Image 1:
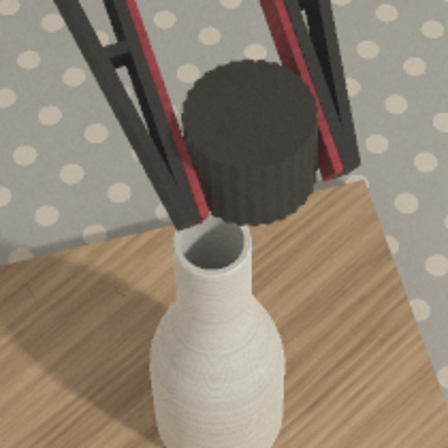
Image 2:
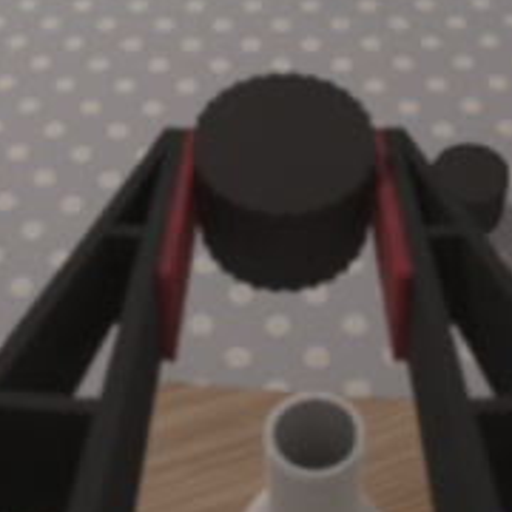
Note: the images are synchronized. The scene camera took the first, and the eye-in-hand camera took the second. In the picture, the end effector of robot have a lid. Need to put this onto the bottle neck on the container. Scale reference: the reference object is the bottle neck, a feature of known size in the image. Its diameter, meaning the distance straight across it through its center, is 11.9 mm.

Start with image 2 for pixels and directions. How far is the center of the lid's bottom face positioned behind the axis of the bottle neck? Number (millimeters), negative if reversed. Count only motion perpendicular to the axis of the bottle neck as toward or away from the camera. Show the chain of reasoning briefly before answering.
Image 2: lower end at (284,221), bottle neck at (315,434)
Image 1: lower end at (252,171), bottle neck at (212,241)
Let g be the gap along the axis, d the offset away from image 2's camera, and s the offset to the right in image 2
s ≈ -3.3 mm
In image 2 it looks 21.3 mm out along the axis: 0.45 g + 0.89 d + 0.03 s = 21.3
In image 1 it looks 8.9 mm out along the axis: 0.49 g - 0.83 d - 0.27 s = 8.9
Solving: g = 30.7 mm, d = 8.5 mm
Answer: 8.5
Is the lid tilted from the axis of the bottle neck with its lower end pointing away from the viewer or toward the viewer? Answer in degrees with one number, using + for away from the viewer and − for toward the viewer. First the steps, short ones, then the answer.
Lower end at (284,221)
10 mm back along its center line: (284,160)
If it were straight, that would be at (283,156)
The difference has a component of 4.0 px toward the viewer
At about 8.0 px/mm, that's 4.0 / 8.0 = 0.5 mm
Its upper end leans asin(0.5 / 10) = 3° that way, so its lower end points away from the viewer
Answer: 3
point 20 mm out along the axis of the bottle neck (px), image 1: (209,170)
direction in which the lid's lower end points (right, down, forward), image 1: [0.01, 0.55, 0.83]
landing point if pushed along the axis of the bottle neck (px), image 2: (287,373)
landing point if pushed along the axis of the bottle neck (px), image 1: (252,281)
